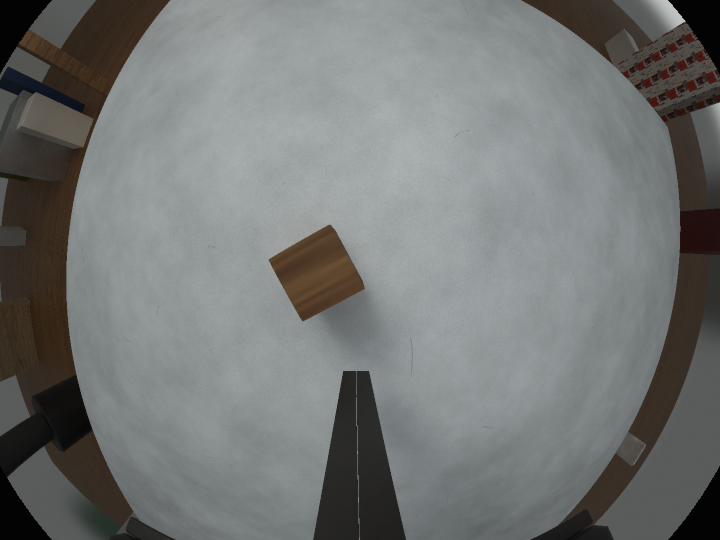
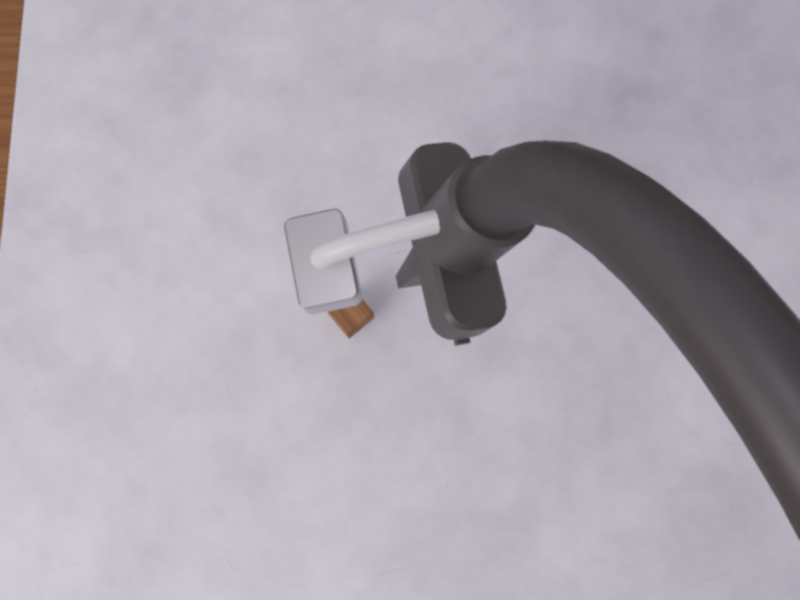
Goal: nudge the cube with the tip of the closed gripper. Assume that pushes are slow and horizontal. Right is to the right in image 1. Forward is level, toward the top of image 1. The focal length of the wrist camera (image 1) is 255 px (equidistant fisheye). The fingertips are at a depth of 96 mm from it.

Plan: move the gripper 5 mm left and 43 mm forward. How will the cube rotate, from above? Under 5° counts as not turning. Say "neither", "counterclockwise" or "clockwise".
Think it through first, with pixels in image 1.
The push goes from [356, 384] to [343, 279].
In image 1, it goes mostly up.
The center of mass is at [320, 271].
The push's line passes right of the center of mass.
Pushing up, right of the center of mass, turns it counterclockwise.
Answer: counterclockwise

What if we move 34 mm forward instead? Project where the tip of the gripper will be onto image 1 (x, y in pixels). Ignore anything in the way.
[355, 301]

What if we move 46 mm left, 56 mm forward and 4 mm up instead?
[232, 245]

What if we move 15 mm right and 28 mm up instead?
[406, 423]

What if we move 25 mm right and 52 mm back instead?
[406, 465]

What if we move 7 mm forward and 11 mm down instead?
[356, 358]

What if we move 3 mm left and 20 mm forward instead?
[347, 338]
